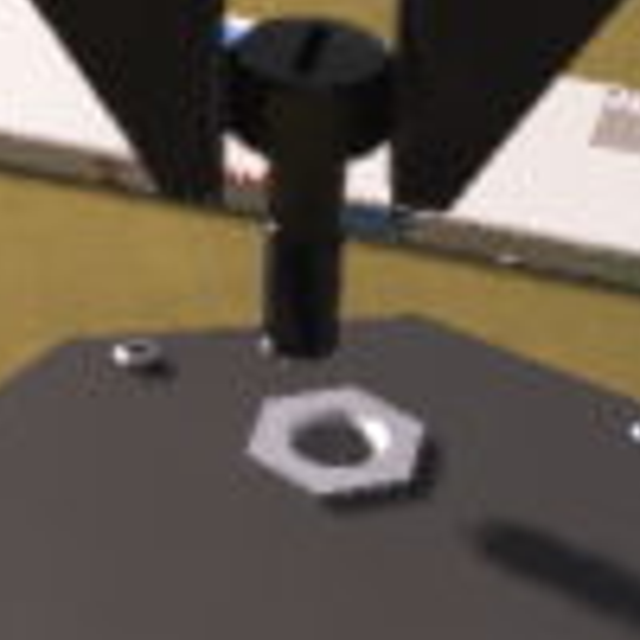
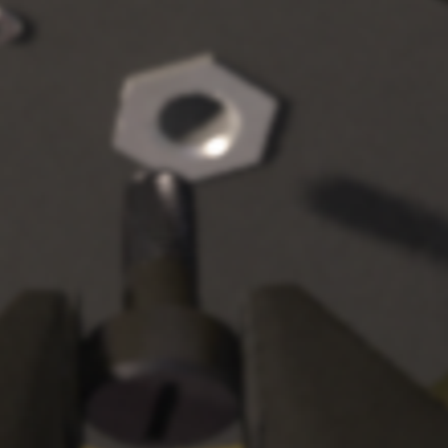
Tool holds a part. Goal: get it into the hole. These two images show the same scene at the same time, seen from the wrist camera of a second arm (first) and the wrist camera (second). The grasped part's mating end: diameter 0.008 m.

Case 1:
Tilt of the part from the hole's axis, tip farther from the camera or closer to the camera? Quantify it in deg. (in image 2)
0 degrees

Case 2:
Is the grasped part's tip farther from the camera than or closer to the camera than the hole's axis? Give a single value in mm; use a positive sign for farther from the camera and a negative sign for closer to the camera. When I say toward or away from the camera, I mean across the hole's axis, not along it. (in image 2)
-0.3
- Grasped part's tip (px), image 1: [299, 342]
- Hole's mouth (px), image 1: [336, 438]
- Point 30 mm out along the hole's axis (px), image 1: [352, 165]
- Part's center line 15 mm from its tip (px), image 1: [305, 202]
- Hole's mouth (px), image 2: [194, 125]
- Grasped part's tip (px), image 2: [159, 191]
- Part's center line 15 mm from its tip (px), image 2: [160, 295]
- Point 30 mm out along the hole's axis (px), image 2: [205, 326]
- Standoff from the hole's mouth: 11.0 mm
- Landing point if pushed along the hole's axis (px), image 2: [157, 125]
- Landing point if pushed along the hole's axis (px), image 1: [296, 435]

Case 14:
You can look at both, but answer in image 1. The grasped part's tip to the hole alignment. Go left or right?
Right

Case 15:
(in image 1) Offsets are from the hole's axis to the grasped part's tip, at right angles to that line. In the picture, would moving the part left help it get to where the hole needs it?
No

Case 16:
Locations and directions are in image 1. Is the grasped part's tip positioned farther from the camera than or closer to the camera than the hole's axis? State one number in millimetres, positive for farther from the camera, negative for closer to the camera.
0.0
